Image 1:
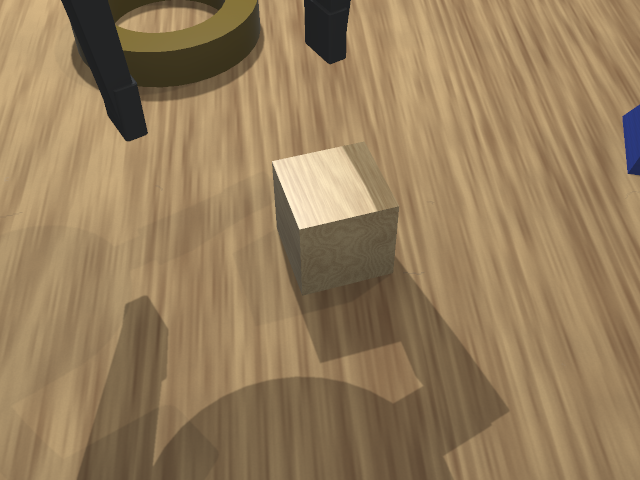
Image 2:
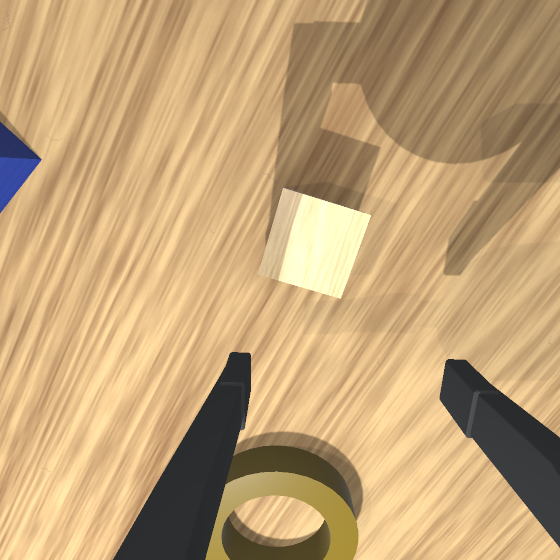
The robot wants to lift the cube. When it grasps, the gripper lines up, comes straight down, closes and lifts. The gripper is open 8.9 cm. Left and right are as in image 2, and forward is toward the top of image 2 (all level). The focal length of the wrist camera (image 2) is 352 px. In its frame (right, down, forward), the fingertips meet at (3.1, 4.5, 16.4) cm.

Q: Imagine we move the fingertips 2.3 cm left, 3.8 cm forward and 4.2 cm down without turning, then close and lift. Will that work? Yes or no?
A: Yes

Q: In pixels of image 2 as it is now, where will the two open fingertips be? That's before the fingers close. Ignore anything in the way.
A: (215, 272) and (376, 277)

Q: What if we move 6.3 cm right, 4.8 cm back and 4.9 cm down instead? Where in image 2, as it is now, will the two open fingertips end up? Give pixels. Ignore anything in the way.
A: (358, 402) and (499, 406)

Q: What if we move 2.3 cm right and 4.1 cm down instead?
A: (297, 336) and (451, 341)

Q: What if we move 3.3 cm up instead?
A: (242, 419) and (479, 427)

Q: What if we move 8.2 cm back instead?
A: (254, 512) and (423, 518)

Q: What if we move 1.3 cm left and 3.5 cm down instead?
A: (233, 341) and (391, 346)

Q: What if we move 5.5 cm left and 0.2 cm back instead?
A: (134, 375) and (323, 382)
